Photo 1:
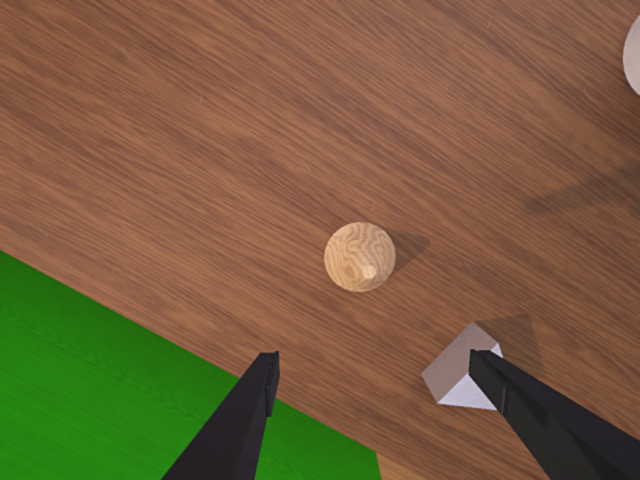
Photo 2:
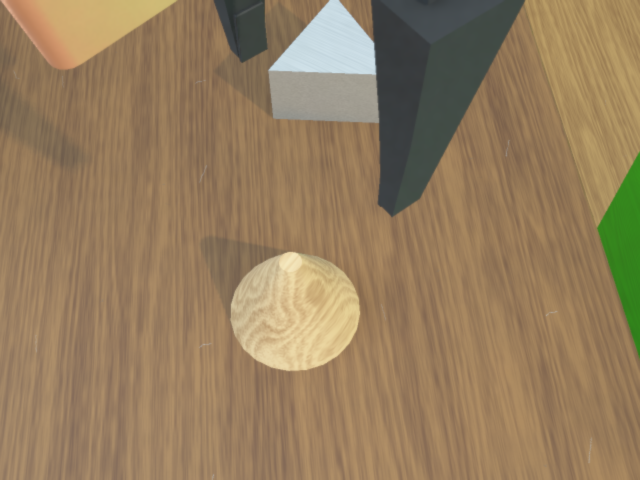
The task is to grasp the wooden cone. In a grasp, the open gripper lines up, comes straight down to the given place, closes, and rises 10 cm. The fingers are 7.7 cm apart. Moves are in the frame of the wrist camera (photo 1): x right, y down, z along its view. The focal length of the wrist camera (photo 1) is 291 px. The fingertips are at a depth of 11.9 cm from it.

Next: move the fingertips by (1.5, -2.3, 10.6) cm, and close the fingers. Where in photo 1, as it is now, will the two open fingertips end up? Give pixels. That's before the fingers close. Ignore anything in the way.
(318, 274) and (418, 274)

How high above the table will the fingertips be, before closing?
6.2 cm

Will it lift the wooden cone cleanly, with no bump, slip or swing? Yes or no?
No
